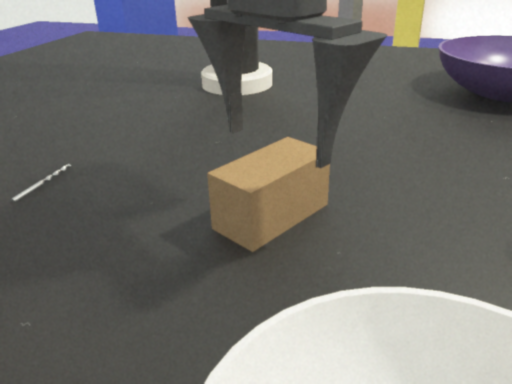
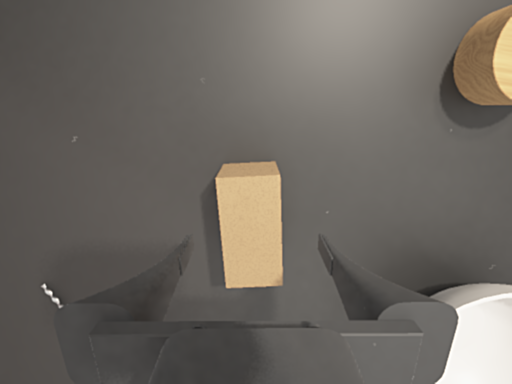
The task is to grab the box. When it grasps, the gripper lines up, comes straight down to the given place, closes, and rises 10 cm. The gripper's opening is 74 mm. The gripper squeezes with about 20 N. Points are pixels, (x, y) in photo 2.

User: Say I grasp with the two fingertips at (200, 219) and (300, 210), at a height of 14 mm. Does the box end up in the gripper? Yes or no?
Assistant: Yes
